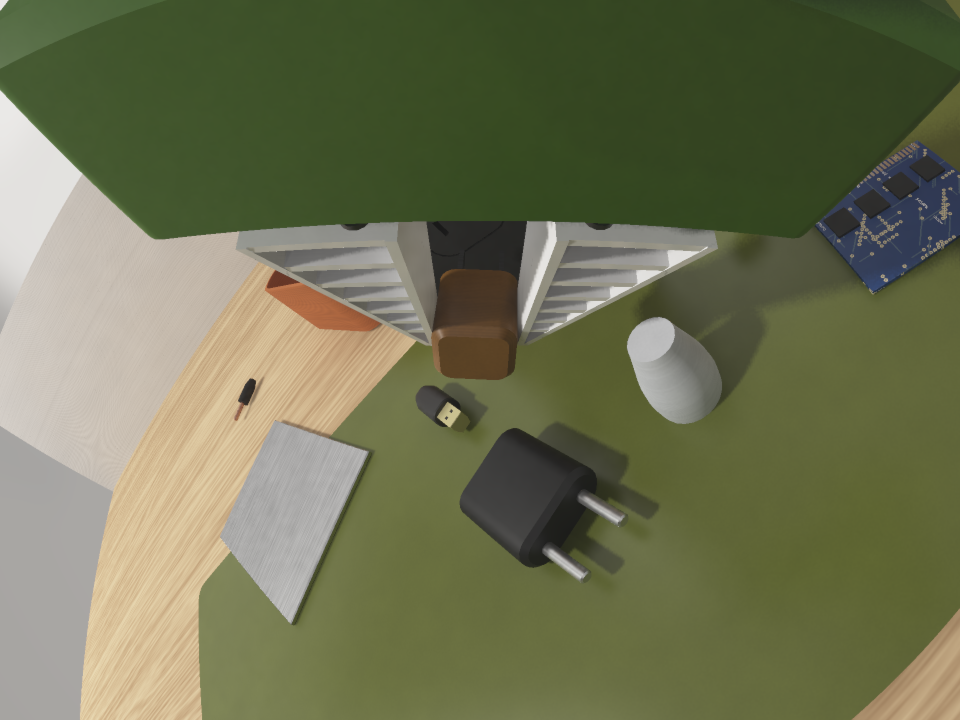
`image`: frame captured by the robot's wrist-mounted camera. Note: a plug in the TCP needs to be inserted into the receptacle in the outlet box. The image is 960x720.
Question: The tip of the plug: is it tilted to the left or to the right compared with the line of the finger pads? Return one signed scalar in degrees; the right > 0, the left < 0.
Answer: 4

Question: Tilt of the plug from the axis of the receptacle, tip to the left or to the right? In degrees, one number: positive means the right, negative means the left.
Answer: 3

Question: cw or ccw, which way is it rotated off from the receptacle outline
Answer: cw

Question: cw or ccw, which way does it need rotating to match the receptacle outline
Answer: ccw

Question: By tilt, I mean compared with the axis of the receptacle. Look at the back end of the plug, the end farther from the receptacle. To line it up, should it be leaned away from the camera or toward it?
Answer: Toward it

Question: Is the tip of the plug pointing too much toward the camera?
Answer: Yes

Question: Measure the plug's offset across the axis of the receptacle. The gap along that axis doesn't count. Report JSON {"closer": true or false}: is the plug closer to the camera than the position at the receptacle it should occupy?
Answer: {"closer": false}

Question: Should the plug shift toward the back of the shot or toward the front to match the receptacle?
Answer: Toward the front

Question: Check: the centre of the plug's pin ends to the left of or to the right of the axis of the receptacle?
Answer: Right

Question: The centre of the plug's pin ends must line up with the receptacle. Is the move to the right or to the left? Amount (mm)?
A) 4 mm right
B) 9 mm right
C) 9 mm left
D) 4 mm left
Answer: C
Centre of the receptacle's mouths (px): (455, 217)
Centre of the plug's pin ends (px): (482, 256)
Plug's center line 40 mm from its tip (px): (474, 350)
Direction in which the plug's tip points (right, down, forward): [0.06, -0.78, 0.63]
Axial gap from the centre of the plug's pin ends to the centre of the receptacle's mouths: 7 mm
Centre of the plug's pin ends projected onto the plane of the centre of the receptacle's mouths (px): (482, 244)
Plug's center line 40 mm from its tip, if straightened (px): (483, 346)
